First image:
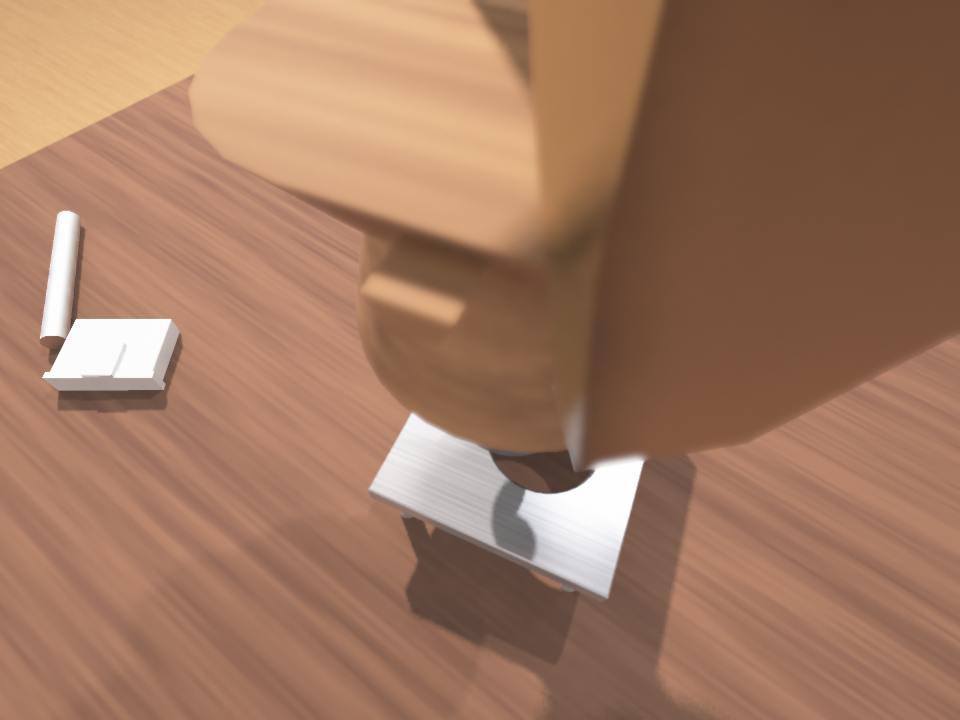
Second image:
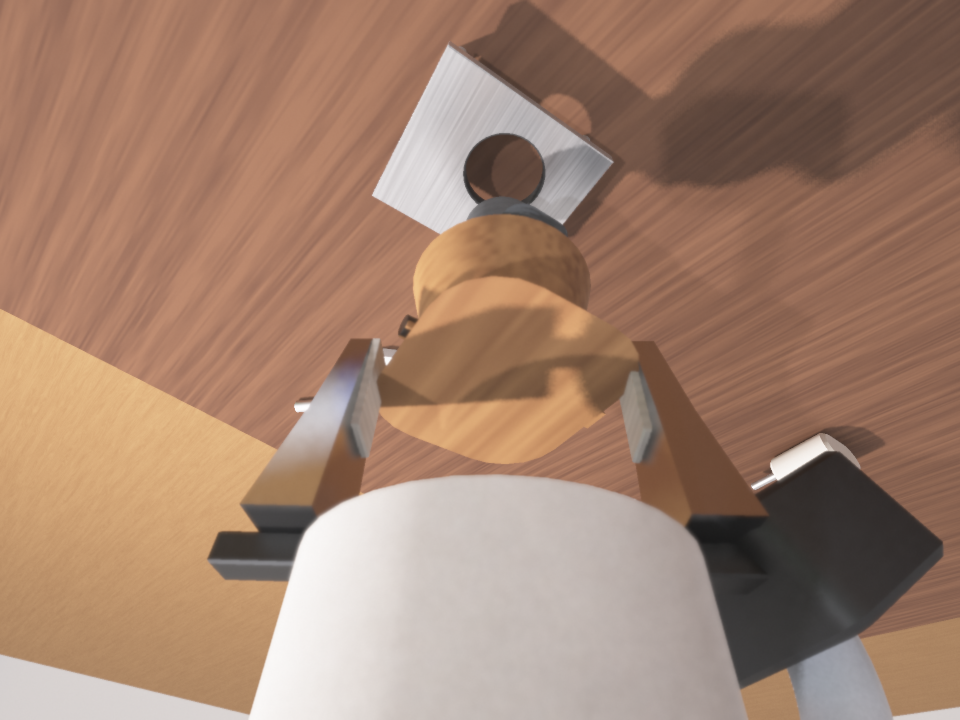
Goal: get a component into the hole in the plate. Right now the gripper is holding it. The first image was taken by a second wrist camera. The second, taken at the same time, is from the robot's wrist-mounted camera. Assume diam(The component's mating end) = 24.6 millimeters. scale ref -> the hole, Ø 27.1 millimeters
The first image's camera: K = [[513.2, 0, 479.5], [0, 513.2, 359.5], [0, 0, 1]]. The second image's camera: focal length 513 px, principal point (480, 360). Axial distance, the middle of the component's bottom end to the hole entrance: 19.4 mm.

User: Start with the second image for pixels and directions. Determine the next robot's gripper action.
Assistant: Tilt the component's tail end 3° towards the camera, pivoting on its tip. Shift the component 10.1 mm towards the camera. Then guide it straight in.
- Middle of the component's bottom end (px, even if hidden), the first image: (511, 402)
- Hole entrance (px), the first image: (544, 436)
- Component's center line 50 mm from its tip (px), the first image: (533, 216)
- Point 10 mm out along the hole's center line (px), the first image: (551, 418)
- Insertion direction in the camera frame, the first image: [-0.05, 0.54, 0.84]
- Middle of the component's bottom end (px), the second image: (501, 229)
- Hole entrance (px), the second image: (504, 175)
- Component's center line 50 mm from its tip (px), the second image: (500, 330)
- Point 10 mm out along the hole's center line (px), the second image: (503, 187)
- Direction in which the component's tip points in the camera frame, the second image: [0.04, -0.71, 0.70]
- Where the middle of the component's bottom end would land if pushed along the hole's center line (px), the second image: (502, 203)
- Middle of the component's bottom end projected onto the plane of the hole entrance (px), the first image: (503, 440)
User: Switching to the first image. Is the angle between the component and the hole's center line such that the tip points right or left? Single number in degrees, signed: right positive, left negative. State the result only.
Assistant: 2
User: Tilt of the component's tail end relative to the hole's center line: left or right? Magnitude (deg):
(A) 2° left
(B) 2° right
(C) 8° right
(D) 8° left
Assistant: A
